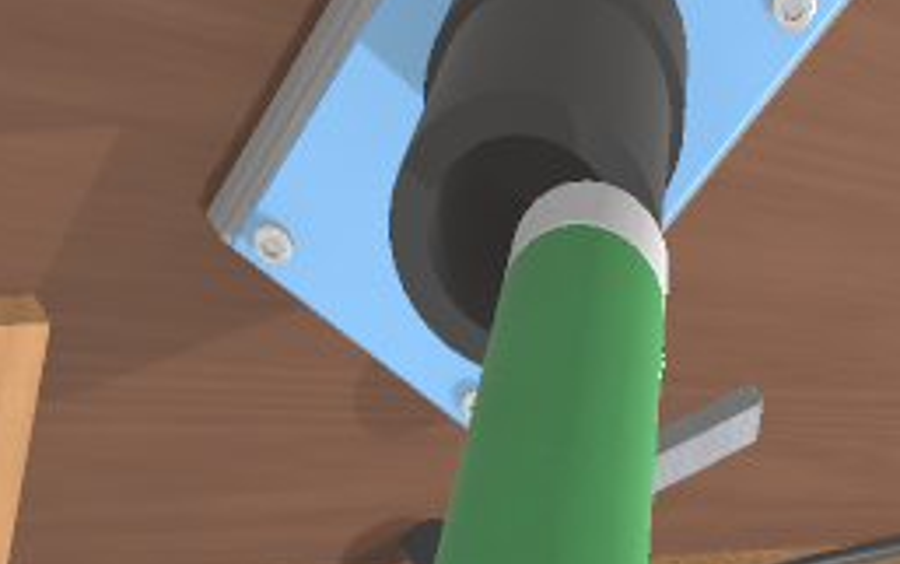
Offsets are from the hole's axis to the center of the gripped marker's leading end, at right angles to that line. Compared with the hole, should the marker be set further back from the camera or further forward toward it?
Further back
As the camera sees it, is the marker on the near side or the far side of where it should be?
the near side
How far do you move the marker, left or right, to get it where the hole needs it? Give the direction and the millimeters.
8 mm left
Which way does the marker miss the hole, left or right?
right
